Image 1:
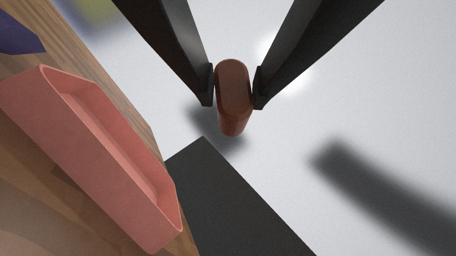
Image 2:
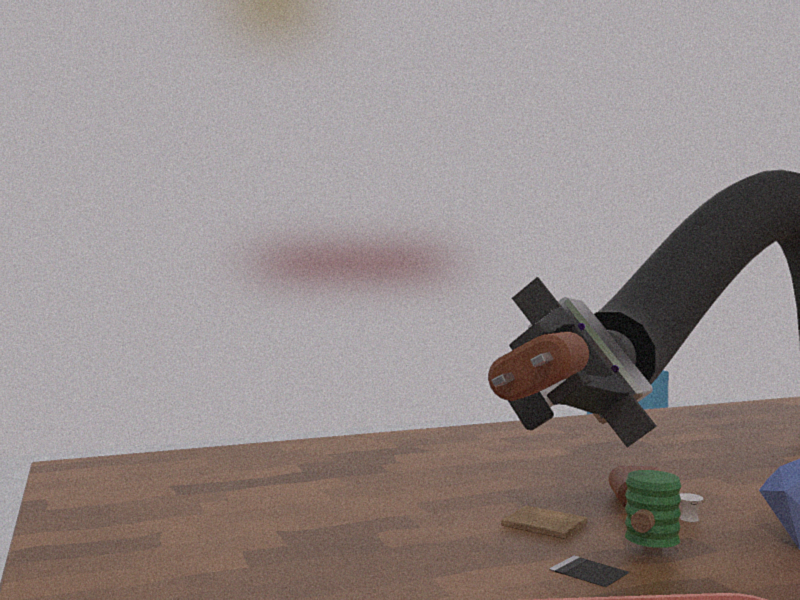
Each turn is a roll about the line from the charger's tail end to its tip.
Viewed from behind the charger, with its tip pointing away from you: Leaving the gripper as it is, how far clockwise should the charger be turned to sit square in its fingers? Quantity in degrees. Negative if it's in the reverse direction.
11

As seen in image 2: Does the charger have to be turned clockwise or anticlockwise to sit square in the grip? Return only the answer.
Anticlockwise

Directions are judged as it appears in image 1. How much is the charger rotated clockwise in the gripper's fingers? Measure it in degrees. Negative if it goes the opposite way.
-11

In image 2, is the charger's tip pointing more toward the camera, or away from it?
Toward

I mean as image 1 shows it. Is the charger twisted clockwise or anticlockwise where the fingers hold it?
Anticlockwise
